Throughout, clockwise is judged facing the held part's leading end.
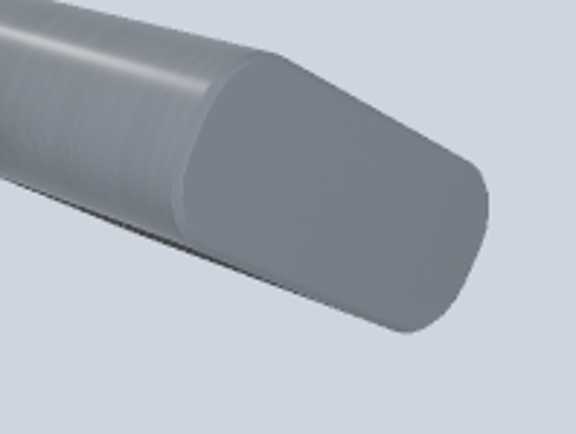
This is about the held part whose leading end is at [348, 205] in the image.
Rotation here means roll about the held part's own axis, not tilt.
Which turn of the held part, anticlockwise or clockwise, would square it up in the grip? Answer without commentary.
anticlockwise
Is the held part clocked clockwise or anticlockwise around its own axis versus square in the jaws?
clockwise
